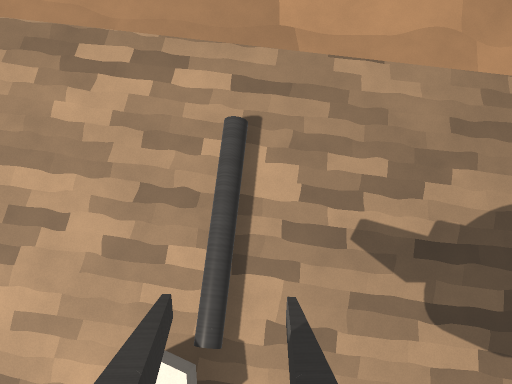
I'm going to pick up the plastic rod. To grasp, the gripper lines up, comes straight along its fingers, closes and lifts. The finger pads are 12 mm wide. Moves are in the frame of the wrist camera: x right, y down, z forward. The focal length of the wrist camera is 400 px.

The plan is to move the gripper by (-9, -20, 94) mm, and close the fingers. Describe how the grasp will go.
The fingers miss it, and close on air.
